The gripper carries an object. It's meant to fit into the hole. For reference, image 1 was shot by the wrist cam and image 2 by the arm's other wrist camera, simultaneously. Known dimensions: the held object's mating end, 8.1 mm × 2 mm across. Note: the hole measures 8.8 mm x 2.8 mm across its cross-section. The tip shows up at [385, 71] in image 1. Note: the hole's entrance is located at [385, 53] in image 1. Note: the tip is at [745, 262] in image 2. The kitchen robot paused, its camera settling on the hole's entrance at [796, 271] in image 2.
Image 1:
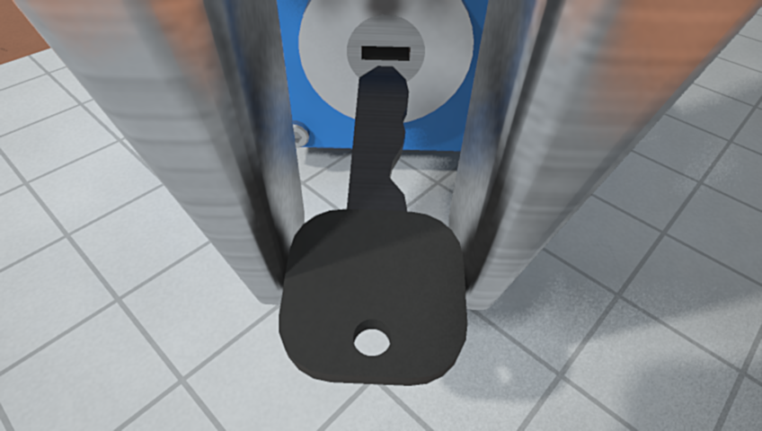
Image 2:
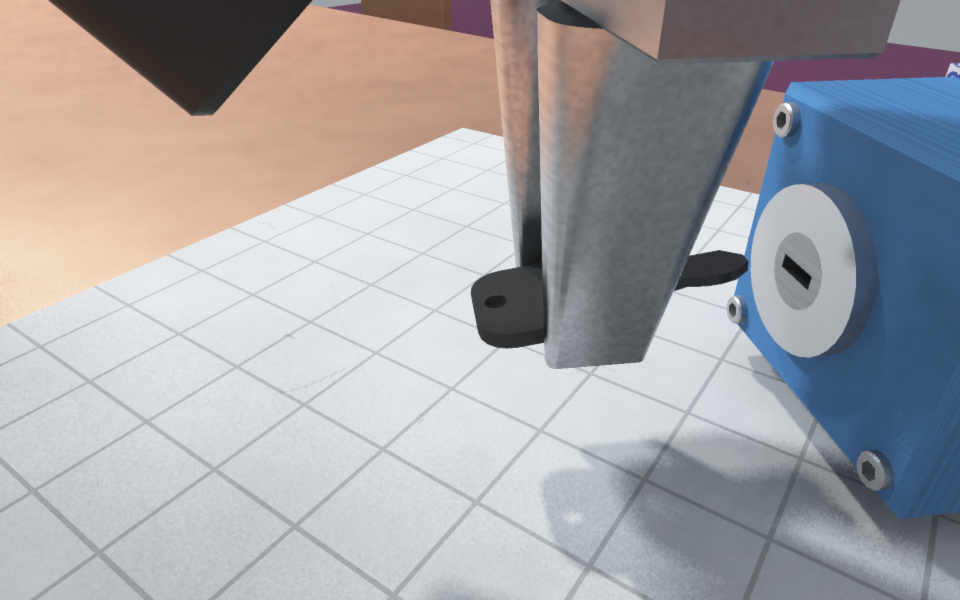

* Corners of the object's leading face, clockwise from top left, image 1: [377, 65], [392, 66], [392, 76], [377, 75]
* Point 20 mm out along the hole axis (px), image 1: [384, 119]
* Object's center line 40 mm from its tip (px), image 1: [374, 300]
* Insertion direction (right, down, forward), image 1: [0.02, -0.73, 0.68]
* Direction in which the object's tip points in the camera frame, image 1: [0.04, -0.83, 0.56]
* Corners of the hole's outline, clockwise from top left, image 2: [785, 253], [812, 277], [807, 290], [781, 266]
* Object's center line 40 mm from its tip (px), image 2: [523, 303]
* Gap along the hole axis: 10.4 mm
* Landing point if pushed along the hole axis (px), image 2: [799, 258]
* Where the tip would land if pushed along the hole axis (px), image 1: [385, 39]
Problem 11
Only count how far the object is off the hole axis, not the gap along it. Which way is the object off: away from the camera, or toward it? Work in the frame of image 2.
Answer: toward
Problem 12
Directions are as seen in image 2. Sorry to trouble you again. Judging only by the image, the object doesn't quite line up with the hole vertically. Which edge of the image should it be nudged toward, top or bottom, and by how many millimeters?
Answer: Bottom, 2.2 mm
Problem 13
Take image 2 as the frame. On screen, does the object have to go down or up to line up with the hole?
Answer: Down
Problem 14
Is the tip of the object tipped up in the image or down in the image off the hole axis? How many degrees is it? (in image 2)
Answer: Up, 7°
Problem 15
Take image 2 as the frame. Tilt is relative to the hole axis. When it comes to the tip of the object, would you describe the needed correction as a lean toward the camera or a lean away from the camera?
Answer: Away
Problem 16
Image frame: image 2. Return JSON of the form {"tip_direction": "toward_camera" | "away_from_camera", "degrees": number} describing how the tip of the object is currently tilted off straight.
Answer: {"tip_direction": "toward_camera", "degrees": 6}
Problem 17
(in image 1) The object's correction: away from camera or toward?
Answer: Away from the camera.
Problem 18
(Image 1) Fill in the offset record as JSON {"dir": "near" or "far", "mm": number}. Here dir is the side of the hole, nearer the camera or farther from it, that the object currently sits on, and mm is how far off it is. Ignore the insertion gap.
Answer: {"dir": "near", "mm": 2.5}
